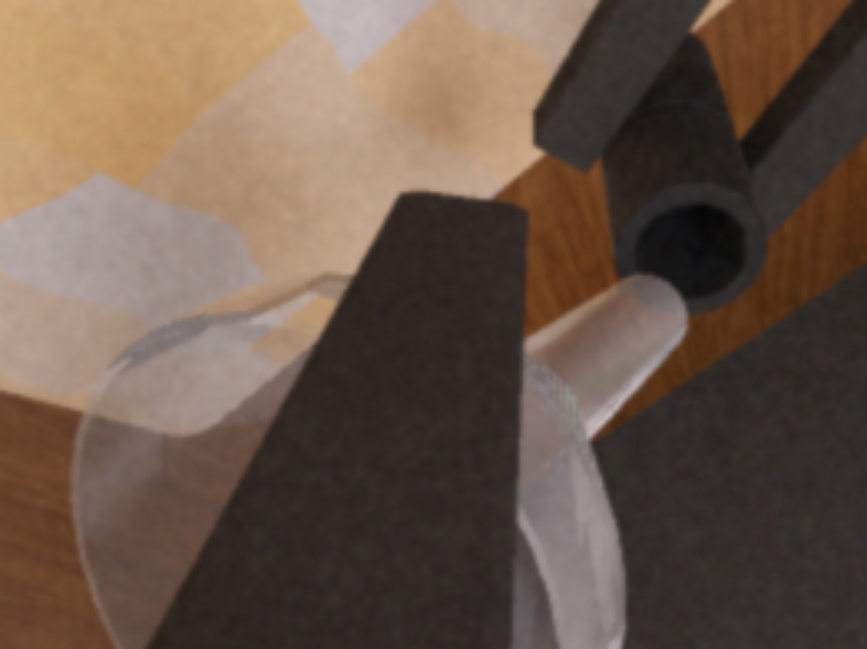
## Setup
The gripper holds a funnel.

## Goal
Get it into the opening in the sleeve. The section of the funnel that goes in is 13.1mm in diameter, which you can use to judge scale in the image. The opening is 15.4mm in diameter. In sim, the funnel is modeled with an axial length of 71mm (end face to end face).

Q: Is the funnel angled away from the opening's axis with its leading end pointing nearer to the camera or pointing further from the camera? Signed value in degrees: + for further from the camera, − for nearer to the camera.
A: +21

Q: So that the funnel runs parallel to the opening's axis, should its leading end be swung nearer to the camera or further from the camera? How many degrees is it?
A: 21° nearer
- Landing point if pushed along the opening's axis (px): (636, 244)
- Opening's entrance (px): (691, 253)
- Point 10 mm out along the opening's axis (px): (700, 294)

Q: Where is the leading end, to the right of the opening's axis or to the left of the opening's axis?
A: Left

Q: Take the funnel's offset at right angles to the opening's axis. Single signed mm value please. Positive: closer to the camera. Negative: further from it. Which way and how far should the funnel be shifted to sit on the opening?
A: -3.0

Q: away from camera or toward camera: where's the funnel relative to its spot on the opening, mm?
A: toward camera, 3.0 mm
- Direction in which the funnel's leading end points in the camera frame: [0.44, -0.35, 0.83]
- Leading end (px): (647, 315)
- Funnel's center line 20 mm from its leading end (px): (579, 370)

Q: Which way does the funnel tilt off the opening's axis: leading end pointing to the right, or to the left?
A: Right
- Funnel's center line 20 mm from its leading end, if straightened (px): (663, 417)
